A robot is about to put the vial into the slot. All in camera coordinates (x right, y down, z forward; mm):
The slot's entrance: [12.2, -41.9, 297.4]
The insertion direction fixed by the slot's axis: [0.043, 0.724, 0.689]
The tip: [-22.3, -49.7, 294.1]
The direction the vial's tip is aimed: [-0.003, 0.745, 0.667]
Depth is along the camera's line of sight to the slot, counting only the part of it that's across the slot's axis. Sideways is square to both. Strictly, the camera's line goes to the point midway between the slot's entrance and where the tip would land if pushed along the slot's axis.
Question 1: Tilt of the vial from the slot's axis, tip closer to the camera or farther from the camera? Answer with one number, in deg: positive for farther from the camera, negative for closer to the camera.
-2

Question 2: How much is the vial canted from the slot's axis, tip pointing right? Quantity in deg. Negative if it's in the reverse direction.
-3

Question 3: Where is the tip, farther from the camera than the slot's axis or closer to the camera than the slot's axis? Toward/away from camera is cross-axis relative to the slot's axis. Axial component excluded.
farther

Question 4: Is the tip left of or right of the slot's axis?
left
